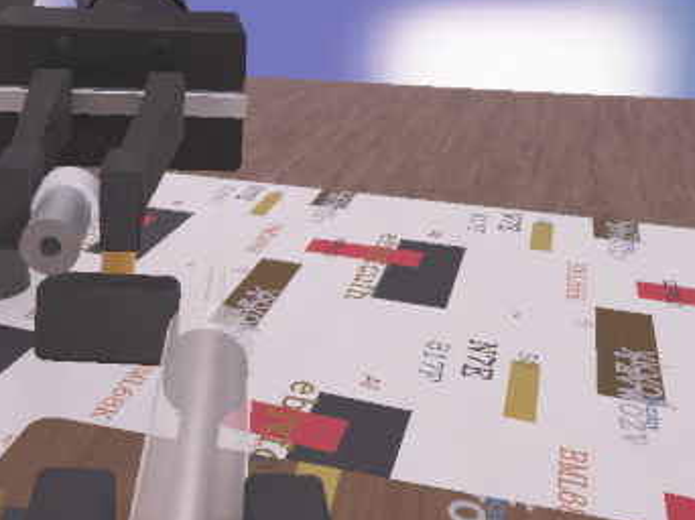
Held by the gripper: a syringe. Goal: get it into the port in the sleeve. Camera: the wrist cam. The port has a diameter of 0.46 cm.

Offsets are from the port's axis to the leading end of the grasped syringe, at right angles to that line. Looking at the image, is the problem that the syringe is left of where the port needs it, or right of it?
It's right of it.
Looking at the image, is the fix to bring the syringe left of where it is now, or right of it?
The fix is to bring it left.
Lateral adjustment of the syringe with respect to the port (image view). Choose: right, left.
Left
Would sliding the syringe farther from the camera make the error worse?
No
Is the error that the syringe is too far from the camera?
No
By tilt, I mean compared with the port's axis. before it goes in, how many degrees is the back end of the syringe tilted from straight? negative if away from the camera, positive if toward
-8°
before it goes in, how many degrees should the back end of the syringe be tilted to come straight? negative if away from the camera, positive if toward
+8°
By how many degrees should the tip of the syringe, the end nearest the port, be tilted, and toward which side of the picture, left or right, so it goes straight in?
4° to the left
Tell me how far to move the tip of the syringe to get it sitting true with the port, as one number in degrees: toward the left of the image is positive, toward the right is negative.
4°
